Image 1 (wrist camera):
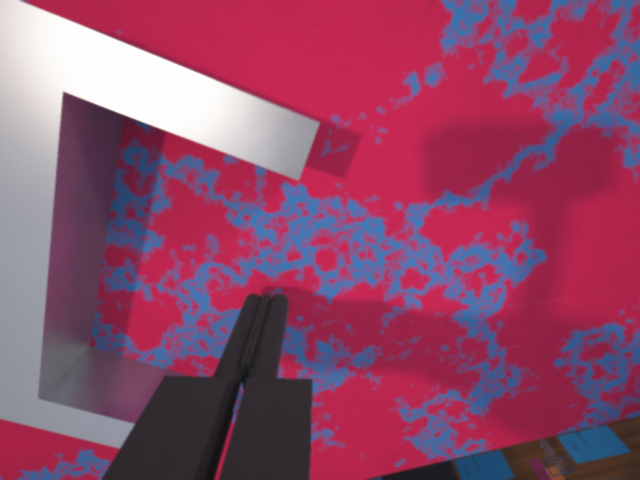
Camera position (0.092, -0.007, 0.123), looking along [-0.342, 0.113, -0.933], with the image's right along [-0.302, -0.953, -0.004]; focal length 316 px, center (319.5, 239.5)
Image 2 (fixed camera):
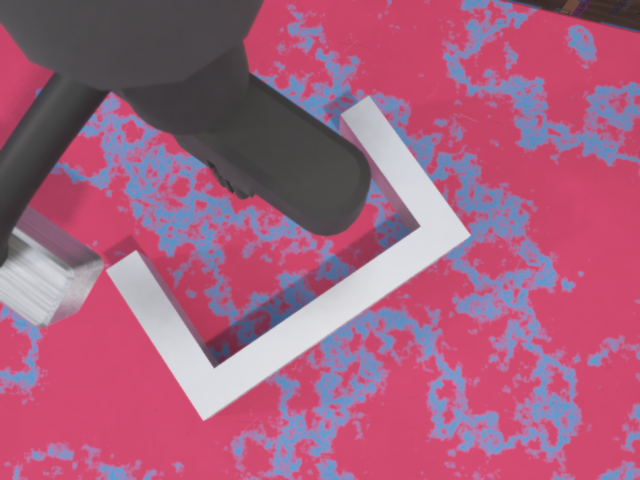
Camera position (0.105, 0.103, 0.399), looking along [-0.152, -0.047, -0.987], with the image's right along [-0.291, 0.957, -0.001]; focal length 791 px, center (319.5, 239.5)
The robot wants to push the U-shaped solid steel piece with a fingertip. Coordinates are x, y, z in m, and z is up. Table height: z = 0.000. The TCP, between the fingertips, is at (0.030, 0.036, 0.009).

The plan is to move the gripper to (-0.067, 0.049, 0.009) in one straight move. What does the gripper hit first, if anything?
Nothing

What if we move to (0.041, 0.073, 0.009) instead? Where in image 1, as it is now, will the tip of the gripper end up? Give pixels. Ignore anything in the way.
(176, 305)
